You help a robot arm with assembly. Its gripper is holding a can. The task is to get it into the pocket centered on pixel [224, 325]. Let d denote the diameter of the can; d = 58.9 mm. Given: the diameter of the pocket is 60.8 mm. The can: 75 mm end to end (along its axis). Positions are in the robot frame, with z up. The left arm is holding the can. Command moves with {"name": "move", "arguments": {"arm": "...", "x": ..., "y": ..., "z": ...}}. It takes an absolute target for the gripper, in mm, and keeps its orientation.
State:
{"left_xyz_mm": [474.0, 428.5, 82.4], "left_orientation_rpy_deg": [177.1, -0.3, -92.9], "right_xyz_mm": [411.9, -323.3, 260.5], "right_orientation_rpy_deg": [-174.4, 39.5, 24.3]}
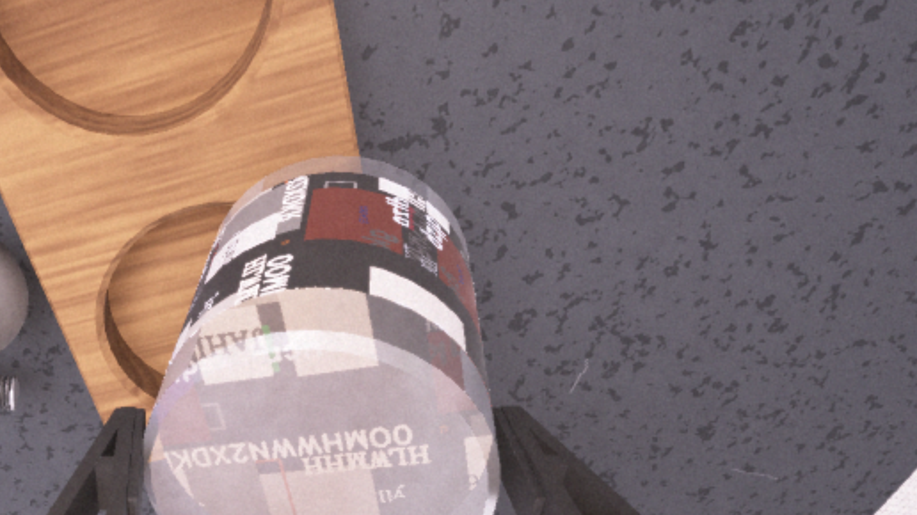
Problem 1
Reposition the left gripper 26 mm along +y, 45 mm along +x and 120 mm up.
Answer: {"name": "move", "arguments": {"arm": "left", "x": 519.0, "y": 454.5, "z": 202.4}}

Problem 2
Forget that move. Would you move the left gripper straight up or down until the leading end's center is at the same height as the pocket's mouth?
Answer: {"name": "move", "arguments": {"arm": "left", "x": 474.0, "y": 428.5, "z": 75.3}}
